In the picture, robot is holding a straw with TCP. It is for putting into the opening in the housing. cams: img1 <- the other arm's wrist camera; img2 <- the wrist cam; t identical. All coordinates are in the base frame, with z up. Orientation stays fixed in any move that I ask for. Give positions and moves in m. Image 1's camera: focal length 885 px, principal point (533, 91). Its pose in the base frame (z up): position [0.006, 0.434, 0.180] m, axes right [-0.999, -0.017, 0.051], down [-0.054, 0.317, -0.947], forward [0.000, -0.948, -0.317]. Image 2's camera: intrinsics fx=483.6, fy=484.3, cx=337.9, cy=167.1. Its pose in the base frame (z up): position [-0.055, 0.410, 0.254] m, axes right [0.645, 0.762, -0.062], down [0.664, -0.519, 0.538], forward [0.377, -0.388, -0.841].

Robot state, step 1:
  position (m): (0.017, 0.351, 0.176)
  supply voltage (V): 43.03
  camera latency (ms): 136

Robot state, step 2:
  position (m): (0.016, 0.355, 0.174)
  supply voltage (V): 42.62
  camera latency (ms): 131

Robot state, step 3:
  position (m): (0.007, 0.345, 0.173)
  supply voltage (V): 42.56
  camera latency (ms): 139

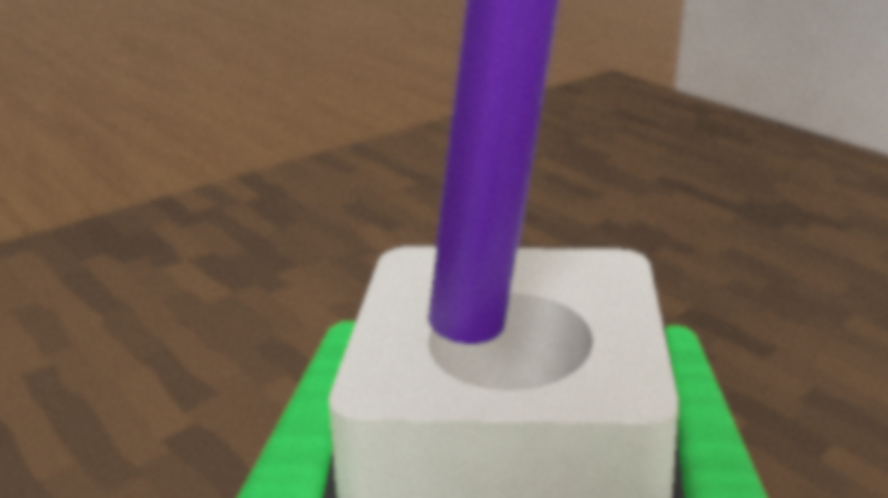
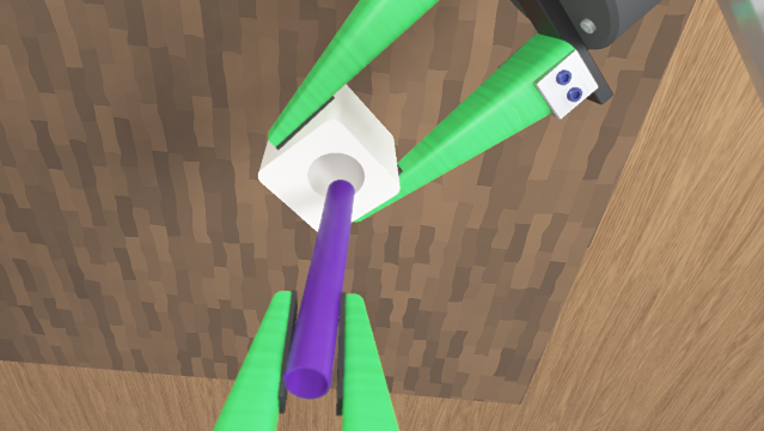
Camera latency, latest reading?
139 ms

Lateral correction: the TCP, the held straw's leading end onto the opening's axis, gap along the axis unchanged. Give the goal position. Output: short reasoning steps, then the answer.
Now at (0.007, 0.345, 0.173)
Move by (-0.005, 0.002, 0.000)
x: 0.007 - 0.005 = 0.002
y: 0.345 + 0.002 = 0.347
z: 0.173 + 0.000 = 0.173
Final answer: (0.002, 0.347, 0.173)
